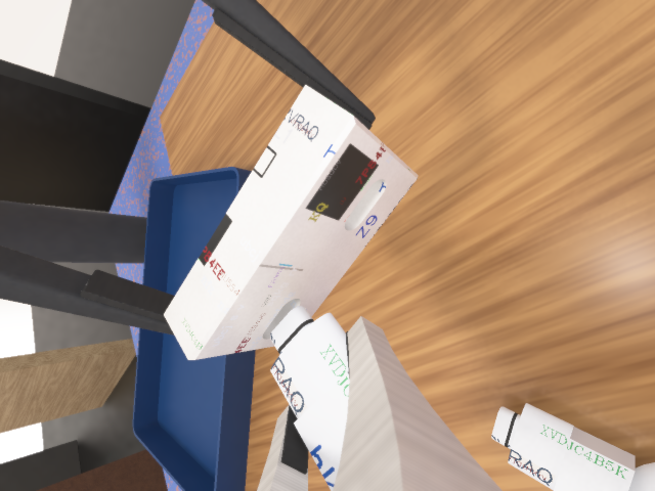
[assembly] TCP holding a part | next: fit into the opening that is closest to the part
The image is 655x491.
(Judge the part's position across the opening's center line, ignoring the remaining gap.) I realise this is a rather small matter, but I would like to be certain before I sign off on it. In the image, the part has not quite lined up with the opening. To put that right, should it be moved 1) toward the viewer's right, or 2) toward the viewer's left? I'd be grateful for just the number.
2

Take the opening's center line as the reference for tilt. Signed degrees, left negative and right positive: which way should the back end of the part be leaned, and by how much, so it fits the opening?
+5°

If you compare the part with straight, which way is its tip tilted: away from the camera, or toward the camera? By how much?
Toward the camera, 2 degrees

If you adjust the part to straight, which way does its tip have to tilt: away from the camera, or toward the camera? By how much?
Away from the camera, 2 degrees

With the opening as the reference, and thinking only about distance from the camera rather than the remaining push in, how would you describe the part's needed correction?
Closer to the camera
